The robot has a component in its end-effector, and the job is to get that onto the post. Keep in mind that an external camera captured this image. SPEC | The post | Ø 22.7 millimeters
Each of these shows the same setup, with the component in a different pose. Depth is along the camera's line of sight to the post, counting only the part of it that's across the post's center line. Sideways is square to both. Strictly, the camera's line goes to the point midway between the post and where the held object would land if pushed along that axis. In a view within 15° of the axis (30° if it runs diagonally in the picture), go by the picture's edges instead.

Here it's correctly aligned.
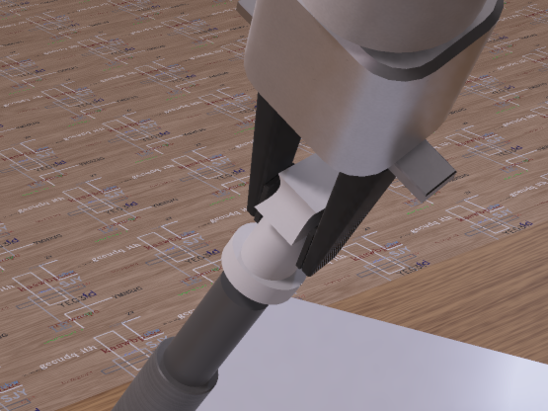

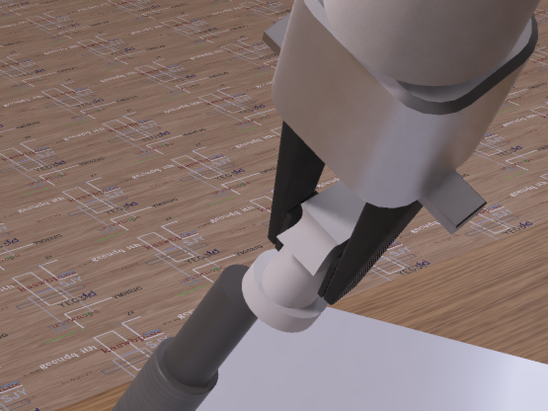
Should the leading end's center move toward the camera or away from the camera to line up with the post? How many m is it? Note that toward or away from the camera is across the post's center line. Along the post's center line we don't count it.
0.0045 m away
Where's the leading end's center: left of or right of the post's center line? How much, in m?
0.0128 m right

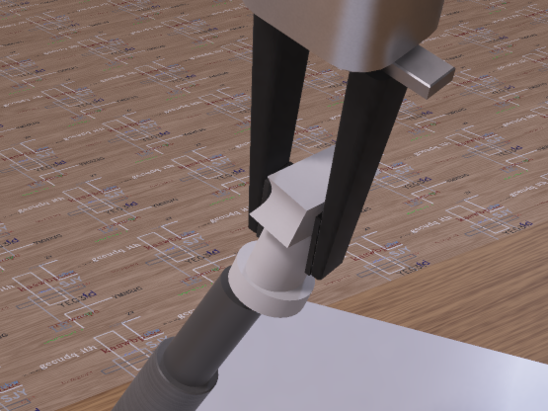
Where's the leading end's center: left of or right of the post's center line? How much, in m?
0.0065 m right

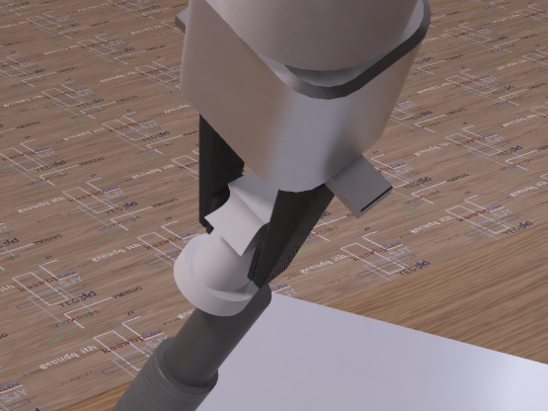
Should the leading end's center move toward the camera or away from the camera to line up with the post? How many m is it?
0.0123 m away
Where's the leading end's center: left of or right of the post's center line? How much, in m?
0.0123 m left
